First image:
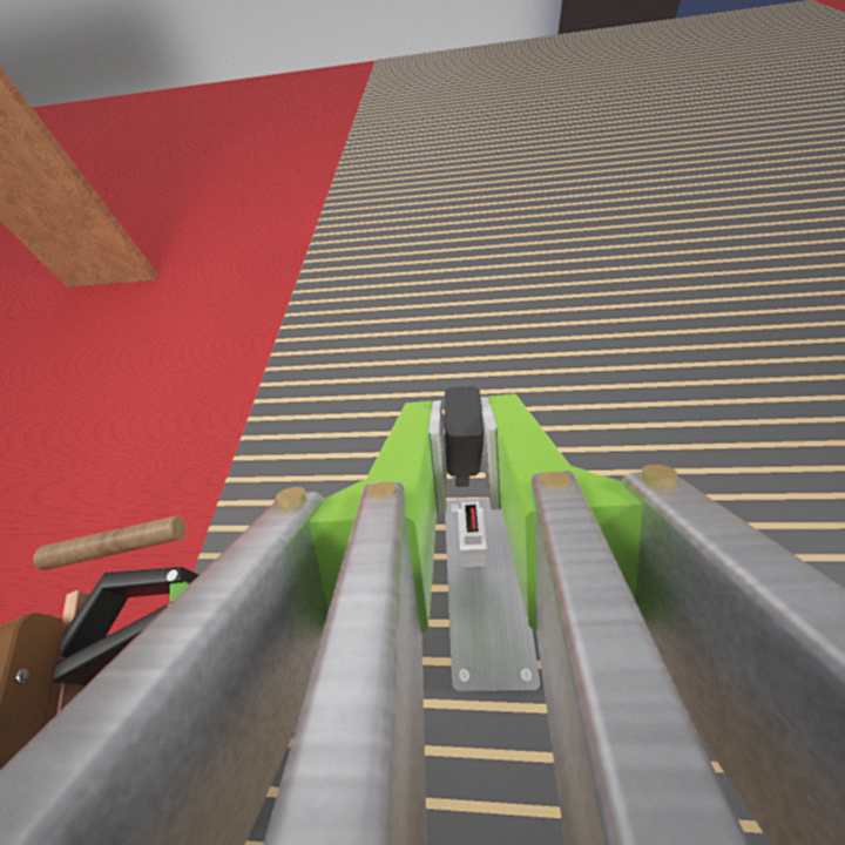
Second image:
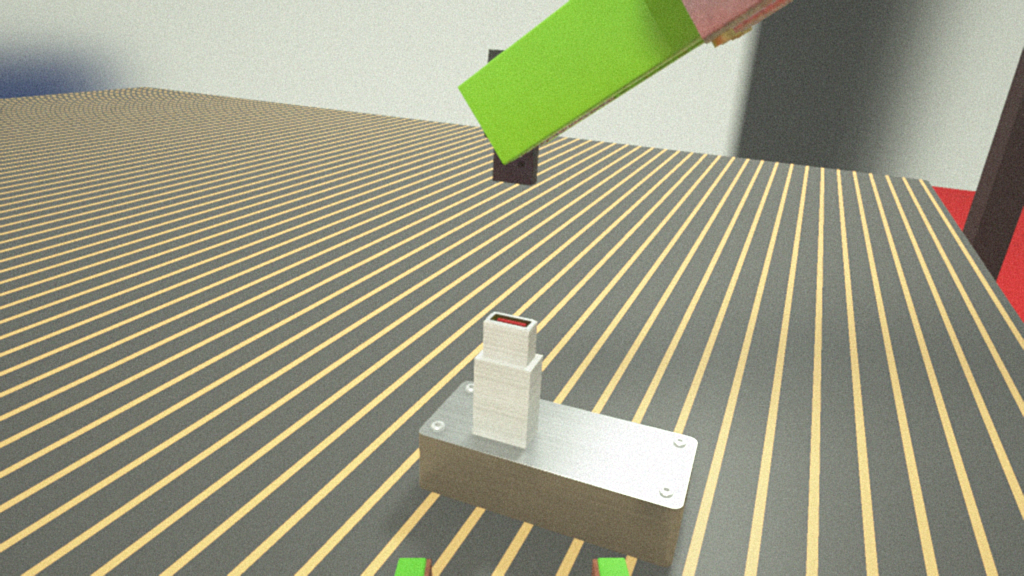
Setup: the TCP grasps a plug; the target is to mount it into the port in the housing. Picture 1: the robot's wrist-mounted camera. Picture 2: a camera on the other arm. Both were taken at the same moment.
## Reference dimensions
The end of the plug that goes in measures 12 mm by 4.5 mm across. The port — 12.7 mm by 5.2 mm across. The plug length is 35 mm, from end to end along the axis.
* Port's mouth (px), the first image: (471, 518)
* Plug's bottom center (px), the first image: (461, 471)
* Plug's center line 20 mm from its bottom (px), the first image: (462, 439)
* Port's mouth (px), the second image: (510, 320)
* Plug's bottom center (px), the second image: (514, 182)
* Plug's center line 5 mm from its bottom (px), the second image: (515, 164)
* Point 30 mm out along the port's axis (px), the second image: (515, 229)
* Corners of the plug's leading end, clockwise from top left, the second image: (491, 180), (498, 178), (536, 183), (531, 186)
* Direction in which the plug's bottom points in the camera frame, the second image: [-0.06, 0.94, 0.34]
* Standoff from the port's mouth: 45.0 mm
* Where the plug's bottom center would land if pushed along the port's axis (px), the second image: (507, 324)
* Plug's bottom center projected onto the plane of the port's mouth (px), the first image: (464, 519)
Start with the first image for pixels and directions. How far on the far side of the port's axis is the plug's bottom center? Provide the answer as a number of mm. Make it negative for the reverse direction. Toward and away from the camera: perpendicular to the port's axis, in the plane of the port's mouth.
-0.4
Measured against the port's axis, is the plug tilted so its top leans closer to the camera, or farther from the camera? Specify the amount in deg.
0°
